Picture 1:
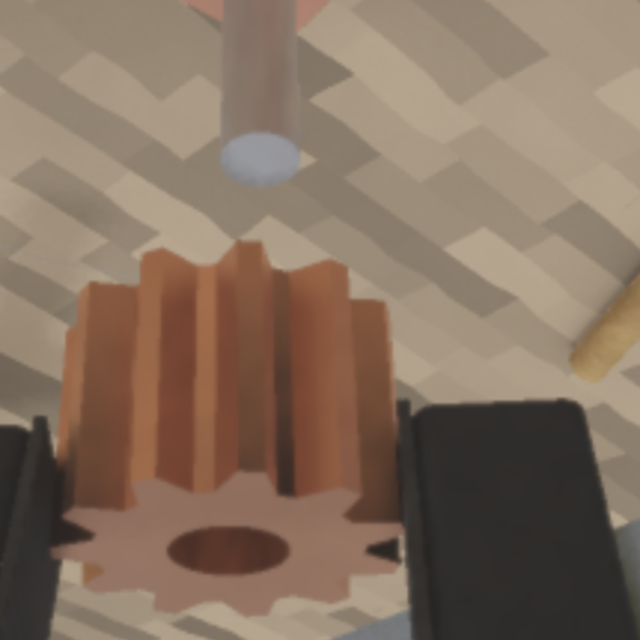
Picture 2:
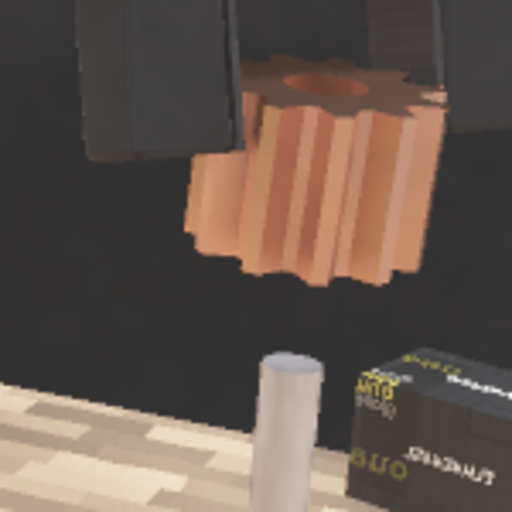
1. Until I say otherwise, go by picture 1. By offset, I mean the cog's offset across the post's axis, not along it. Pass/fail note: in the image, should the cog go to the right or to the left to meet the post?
To the right
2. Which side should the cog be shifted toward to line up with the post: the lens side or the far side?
the lens side
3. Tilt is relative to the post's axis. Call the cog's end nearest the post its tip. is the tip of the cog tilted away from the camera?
no
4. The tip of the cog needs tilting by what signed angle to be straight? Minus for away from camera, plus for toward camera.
-4°
